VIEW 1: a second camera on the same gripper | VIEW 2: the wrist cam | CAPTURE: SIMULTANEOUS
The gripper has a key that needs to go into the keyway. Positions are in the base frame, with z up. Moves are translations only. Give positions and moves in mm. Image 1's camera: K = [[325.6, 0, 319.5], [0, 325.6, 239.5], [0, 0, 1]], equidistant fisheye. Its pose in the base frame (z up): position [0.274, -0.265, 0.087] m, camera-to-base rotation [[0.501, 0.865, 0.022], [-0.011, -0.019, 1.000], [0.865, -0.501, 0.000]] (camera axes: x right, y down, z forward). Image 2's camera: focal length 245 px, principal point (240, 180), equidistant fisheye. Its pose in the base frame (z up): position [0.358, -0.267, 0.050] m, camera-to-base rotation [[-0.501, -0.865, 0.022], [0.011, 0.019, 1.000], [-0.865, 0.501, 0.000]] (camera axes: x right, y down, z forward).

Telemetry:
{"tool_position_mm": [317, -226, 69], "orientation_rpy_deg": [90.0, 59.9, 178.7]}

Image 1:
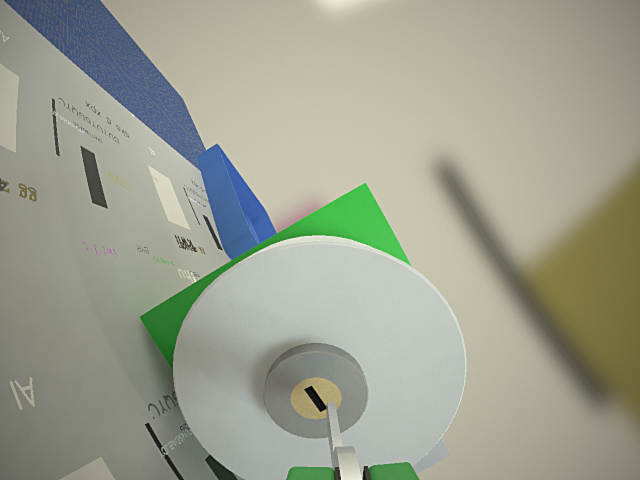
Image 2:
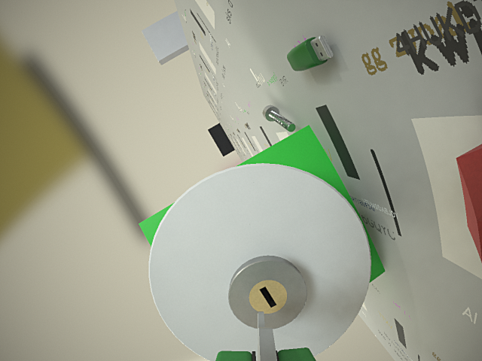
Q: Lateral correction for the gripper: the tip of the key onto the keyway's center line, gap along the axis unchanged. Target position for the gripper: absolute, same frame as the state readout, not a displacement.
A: [317, -226, 65]
